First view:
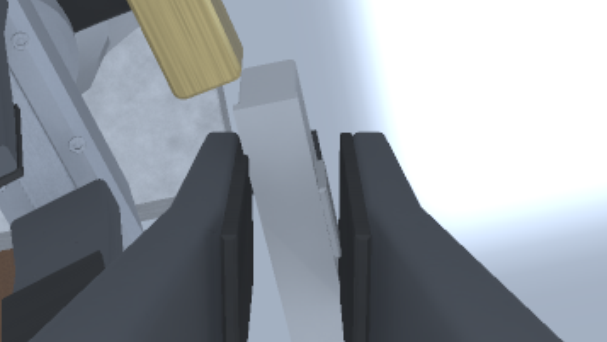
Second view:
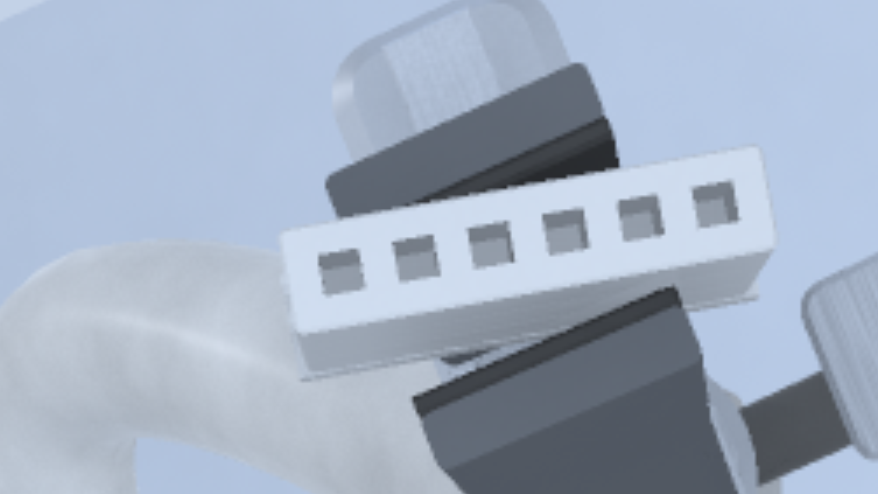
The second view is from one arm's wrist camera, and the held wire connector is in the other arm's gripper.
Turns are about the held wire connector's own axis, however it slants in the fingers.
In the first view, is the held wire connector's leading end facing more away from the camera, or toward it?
Away
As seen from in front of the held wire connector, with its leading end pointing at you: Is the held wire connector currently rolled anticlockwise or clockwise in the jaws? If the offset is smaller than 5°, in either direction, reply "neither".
Clockwise
